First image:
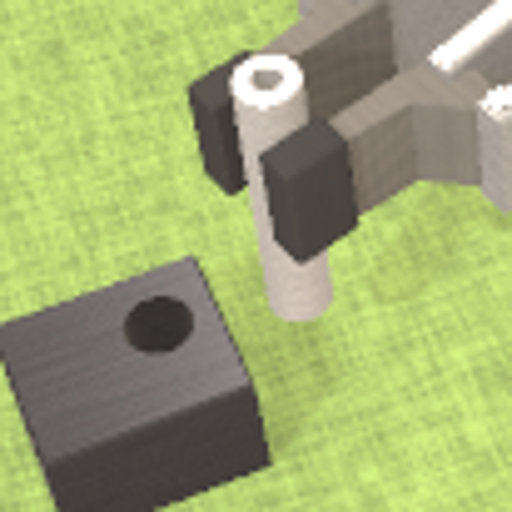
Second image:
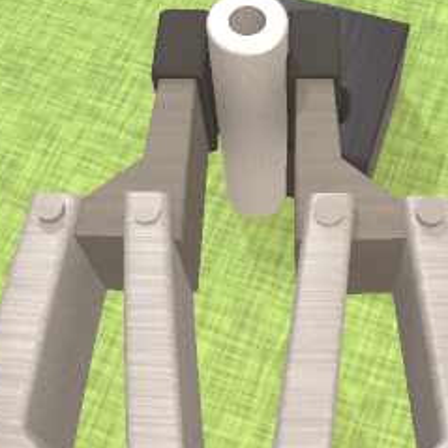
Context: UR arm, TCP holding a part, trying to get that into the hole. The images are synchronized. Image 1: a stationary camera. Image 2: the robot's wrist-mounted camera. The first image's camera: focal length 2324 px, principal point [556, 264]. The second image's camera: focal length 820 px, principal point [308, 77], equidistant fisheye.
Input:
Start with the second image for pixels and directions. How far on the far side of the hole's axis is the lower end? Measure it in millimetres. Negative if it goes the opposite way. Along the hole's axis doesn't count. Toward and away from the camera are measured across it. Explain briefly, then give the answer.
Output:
The second image: lower end at [256, 190], hole at [322, 103]
The first image: lower end at [300, 296], hole at [158, 324]
Let g be the gap along the axis, d the offset away from the second image's camera, and s the offset to the right in the second image
s ≈ -15.9 mm
In the second image it looks -20.2 mm out along the axis: 0.55 g + 0.83 d + 0.06 s = -20.2
In the first image it looks -1.5 mm out along the axis: 0.62 g - 0.34 d + 0.71 s = -1.5
Solving: g = 2.3 mm, d = -24.7 mm
Final answer: -24.7
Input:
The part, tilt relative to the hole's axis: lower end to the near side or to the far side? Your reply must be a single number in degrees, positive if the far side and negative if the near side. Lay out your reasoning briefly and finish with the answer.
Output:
Lower end at [256, 190]
50 mm back along its center line: [249, 63]
If it were straight, that would be at [243, 58]
The difference has a component of 5.4 px to the near side
At about 4.63 px/mm, that's 5.4 / 4.63 = 1.2 mm
Its top leans asin(1.2 / 50) = 1° that way, so its lower end points to the far side
Final answer: +1
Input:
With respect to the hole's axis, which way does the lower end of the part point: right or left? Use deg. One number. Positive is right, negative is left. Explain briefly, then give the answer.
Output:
Lower end at [256, 190]
50 mm back along its center line: [249, 63]
If it were straight, that would be at [243, 58]
The difference has a component of 5.8 px right
At about 5.75 px/mm, that's 5.8 / 5.75 = 1.0 mm
Its top leans asin(1.0 / 50) = 1° that way, so its lower end points left
Final answer: -1
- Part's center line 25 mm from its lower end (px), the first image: [287, 214]
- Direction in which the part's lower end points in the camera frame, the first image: [0.02, 0.65, 0.76]
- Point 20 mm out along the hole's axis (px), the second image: [324, 54]
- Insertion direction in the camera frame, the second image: [-0.01, 0.58, 0.82]
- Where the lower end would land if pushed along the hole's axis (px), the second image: [256, 195]
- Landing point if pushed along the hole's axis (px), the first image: [301, 302]
